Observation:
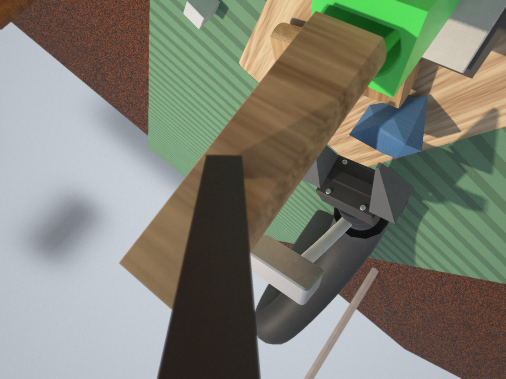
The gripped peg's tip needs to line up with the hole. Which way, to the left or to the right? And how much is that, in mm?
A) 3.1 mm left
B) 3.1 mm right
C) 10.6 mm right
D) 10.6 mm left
B

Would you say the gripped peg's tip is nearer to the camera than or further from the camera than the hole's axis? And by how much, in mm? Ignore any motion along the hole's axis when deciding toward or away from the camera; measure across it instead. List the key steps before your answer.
Leading end at (345, 42), hole at (356, 40)
Gap along the axis ≈ 7.2 mm
Pushed straight in, it lands at (355, 31)
Its miss has a component of 6.2 px nearer to the camera
Scale that way ≈ 1.88 px/mm
Offset = 6.2 / 1.88 = 3.3 mm
Answer: 3.3 mm nearer

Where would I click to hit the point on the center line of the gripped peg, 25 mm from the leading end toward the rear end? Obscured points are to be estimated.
(311, 88)

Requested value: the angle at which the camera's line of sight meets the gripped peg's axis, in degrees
53

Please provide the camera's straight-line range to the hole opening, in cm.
16.0 cm

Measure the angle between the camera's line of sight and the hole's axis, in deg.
47

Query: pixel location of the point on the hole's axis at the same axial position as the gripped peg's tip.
(347, 52)

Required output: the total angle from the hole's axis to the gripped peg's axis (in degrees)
5
